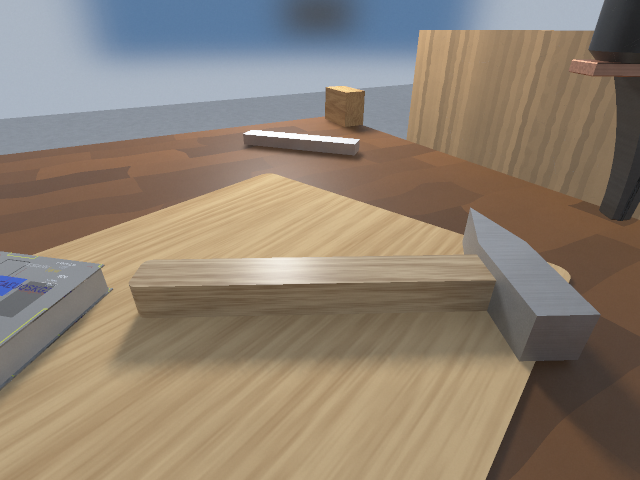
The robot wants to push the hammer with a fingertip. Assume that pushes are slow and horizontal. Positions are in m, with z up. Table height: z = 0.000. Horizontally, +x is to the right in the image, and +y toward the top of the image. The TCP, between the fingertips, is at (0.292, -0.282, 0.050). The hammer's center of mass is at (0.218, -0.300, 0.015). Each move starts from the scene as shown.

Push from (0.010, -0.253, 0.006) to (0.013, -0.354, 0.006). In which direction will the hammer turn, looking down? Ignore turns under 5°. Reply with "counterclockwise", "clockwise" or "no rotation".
counterclockwise

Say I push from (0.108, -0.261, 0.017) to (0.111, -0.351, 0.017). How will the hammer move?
It slides, and turns counterclockwise by about 30° (seen from above).

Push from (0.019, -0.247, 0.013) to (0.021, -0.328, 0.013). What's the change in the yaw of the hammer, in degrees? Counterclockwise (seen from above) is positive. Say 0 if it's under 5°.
13

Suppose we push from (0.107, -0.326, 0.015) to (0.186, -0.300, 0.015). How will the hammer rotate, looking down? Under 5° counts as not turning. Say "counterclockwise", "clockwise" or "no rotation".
clockwise

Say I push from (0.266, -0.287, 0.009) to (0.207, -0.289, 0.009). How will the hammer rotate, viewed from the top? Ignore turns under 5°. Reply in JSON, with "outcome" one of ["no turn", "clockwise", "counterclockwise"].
{"outcome": "counterclockwise"}

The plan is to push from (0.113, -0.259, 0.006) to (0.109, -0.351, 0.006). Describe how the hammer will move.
It slides, and turns counterclockwise by about 30° (seen from above).

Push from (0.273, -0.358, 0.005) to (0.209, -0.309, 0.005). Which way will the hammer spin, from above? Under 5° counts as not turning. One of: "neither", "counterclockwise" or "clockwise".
clockwise
